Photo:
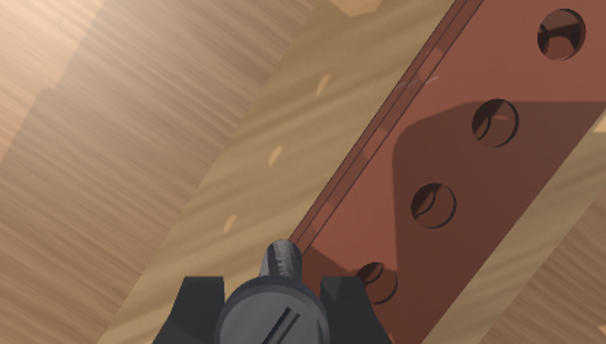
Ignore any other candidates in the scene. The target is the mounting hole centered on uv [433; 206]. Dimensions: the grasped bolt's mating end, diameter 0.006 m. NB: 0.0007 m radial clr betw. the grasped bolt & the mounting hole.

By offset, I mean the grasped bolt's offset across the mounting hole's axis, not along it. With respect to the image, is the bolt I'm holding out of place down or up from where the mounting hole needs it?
down
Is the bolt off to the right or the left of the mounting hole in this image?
The left
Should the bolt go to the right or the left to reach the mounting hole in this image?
The right
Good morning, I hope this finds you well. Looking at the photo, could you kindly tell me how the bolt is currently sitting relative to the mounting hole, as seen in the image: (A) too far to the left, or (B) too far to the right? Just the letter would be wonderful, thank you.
A
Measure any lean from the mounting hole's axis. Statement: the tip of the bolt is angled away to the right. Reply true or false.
true
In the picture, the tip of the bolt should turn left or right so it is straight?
left
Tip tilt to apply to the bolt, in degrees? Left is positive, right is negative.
+3°
